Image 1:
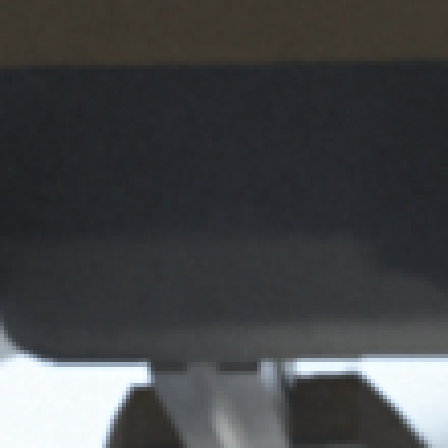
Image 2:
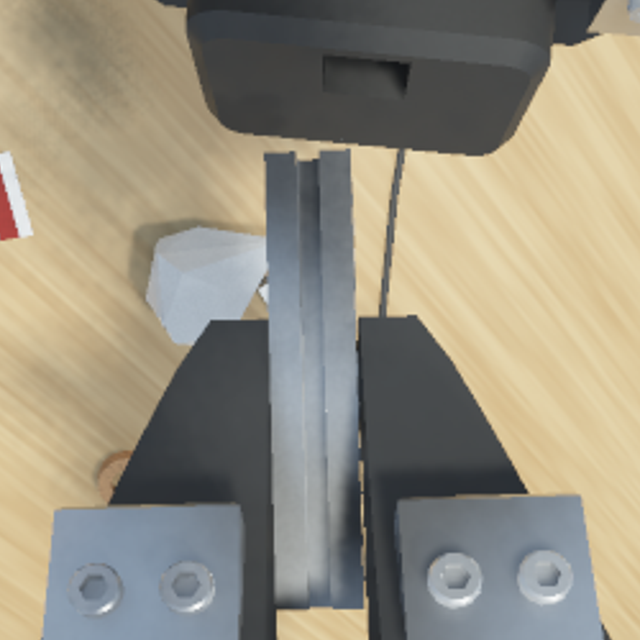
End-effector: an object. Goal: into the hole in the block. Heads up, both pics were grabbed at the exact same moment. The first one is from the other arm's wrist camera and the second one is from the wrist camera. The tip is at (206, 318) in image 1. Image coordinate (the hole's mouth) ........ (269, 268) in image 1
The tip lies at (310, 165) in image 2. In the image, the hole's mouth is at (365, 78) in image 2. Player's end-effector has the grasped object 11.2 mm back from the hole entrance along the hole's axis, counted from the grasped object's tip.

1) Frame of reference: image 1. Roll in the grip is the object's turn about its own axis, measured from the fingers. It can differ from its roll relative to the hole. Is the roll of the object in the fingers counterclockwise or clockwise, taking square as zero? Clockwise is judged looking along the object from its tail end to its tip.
Counterclockwise
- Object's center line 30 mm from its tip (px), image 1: (253, 428)
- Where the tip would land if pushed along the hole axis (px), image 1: (200, 265)
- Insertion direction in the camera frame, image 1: [0.00, -0.45, -0.89]
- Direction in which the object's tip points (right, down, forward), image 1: [-0.12, -0.45, -0.89]
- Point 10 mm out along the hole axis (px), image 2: (357, 159)
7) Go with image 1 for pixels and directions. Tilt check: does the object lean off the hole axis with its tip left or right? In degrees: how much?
Left, 7.0 degrees
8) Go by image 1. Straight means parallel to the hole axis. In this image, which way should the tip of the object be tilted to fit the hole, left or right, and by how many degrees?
Right, 7.0 degrees
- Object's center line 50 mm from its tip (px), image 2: (321, 582)
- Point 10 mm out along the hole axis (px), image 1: (270, 316)
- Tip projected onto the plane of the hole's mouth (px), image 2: (318, 75)
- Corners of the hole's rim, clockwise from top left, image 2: (322, 54), (411, 63), (403, 100), (322, 92)
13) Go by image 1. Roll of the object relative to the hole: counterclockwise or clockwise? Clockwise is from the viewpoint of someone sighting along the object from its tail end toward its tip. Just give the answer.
Counterclockwise
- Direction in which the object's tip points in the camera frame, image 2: [-0.03, -1.00, 0.05]
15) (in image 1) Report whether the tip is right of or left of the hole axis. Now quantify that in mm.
Left, 6 mm
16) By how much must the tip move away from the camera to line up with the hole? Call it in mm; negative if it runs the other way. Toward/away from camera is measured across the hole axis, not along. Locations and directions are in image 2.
0
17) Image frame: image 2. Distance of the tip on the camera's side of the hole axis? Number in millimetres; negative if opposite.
0
